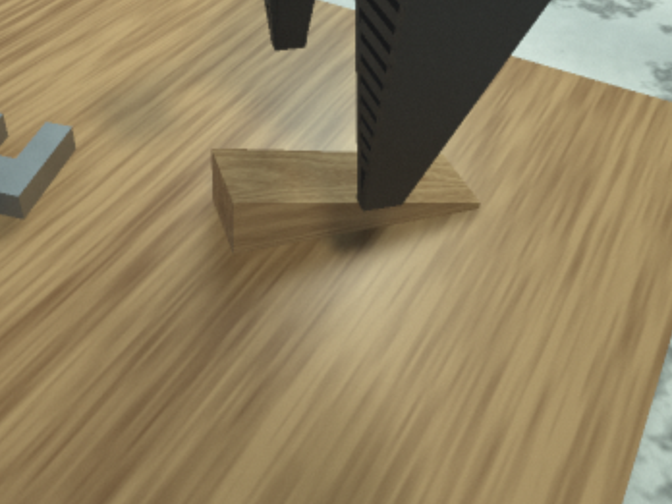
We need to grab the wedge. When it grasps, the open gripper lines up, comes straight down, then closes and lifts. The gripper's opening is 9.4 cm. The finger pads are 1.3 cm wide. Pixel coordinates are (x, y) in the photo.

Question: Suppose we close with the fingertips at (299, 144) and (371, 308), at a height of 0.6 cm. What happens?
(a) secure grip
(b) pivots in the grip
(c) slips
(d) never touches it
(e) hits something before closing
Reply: a
